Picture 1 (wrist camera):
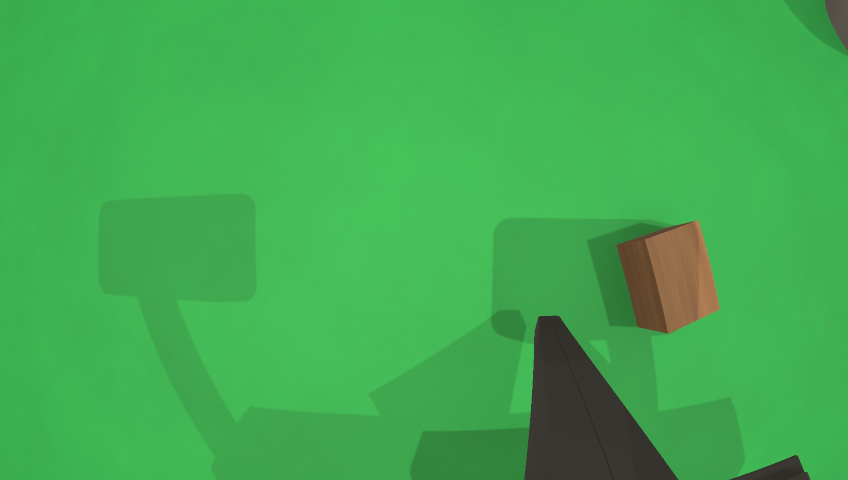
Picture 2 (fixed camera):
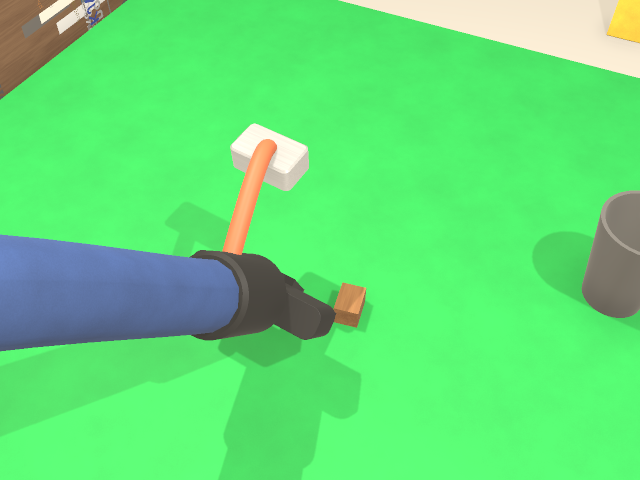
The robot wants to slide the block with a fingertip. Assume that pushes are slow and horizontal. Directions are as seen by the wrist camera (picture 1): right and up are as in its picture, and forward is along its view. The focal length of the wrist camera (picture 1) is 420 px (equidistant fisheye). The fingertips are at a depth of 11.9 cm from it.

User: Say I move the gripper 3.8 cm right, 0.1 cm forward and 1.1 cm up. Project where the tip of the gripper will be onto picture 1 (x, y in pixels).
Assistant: [655, 281]

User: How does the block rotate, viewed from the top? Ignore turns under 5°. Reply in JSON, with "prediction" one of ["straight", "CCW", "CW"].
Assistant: {"prediction": "straight"}
